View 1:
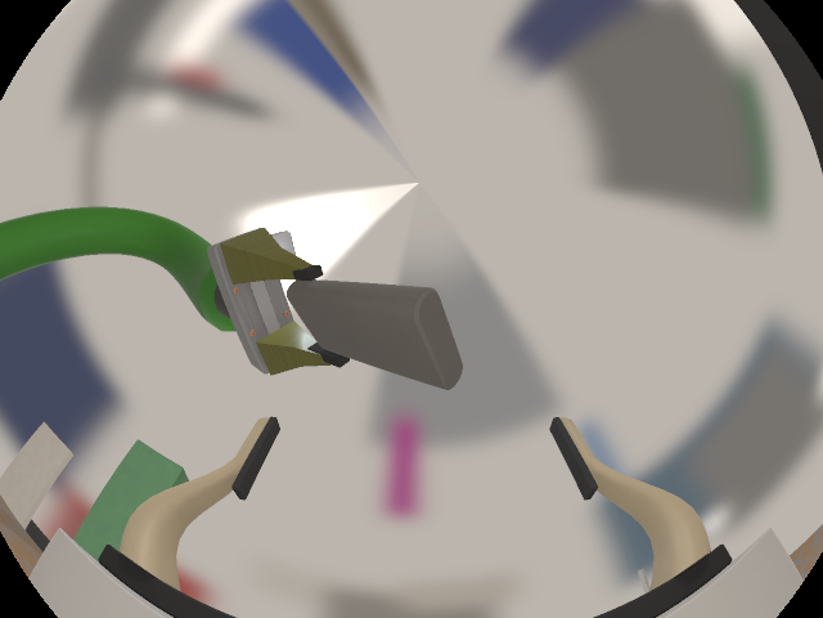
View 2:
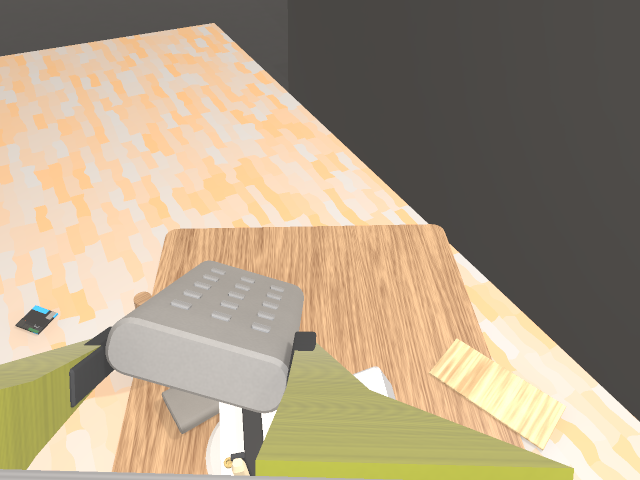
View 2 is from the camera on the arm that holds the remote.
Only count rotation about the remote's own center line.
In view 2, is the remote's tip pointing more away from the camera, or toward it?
Away
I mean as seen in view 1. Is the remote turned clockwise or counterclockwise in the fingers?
Counterclockwise
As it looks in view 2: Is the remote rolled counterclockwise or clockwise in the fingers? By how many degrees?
Clockwise, 15°
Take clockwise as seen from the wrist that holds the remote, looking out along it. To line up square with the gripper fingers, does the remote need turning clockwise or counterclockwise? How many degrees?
Counterclockwise, 15°
